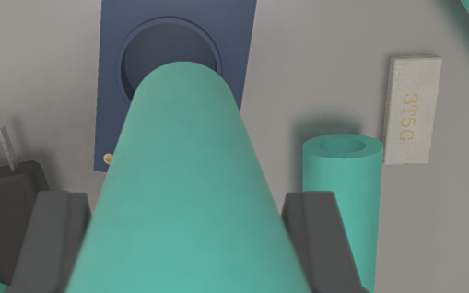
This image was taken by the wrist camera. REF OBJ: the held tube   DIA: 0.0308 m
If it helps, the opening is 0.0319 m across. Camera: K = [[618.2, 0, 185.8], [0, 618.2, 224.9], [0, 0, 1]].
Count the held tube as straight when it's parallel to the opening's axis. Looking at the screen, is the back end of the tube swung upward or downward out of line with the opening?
upward
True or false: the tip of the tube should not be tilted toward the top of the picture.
False
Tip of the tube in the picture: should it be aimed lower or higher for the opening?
higher
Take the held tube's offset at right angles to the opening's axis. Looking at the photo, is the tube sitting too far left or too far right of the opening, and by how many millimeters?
Too far right, 4.9 mm
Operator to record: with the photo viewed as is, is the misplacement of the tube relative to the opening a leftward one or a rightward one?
Rightward
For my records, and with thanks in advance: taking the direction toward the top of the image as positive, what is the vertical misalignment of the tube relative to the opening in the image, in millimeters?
-6.3 mm
